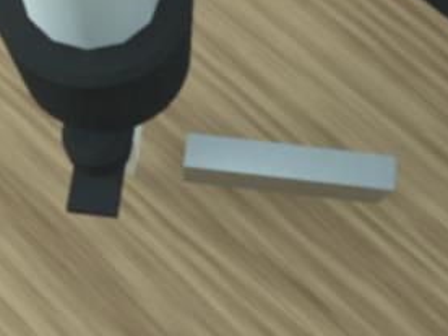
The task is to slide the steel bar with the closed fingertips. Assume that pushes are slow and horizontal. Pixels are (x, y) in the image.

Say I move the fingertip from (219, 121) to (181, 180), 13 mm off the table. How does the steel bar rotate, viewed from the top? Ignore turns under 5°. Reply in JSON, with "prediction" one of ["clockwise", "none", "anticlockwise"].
{"prediction": "anticlockwise"}
